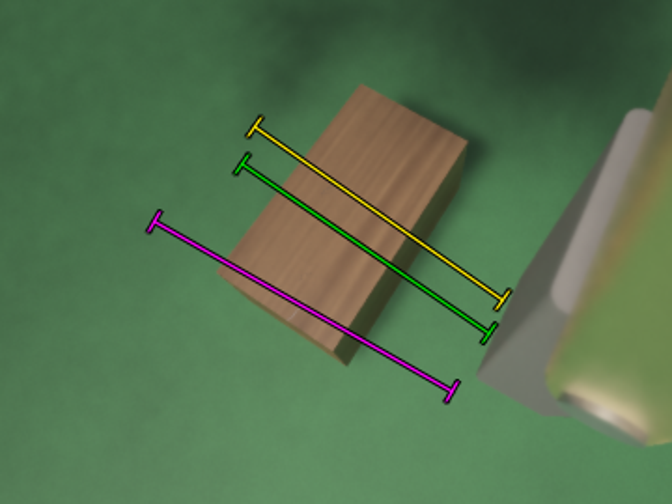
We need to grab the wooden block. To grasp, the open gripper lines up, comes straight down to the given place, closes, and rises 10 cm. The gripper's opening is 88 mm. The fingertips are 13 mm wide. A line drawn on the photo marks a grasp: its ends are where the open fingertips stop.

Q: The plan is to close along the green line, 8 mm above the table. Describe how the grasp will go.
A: It's held firmly, and lifts cleanly.
